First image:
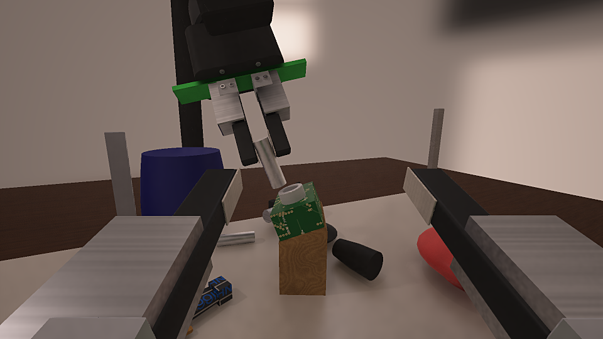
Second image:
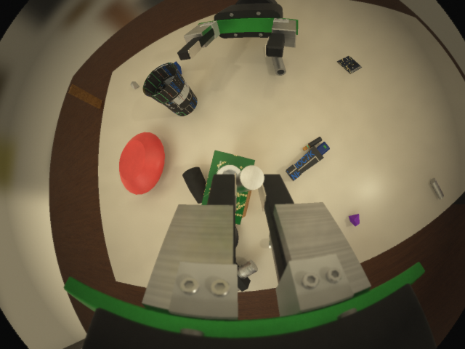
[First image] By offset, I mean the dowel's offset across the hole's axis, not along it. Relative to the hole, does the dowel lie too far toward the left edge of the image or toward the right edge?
It lies too far toward the left edge.

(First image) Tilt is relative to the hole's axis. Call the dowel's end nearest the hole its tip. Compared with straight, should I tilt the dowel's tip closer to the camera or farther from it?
Closer to the camera.

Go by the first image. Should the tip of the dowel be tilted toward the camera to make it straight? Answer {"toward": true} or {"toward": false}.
{"toward": true}

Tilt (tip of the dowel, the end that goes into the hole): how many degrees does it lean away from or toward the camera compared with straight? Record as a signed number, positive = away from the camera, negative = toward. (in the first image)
5°

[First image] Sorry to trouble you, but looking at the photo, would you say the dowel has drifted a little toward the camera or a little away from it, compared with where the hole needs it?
away

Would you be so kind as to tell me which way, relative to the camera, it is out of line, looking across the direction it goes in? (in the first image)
Away from the camera

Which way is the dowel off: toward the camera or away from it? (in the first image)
Away from the camera, 4.6 mm.
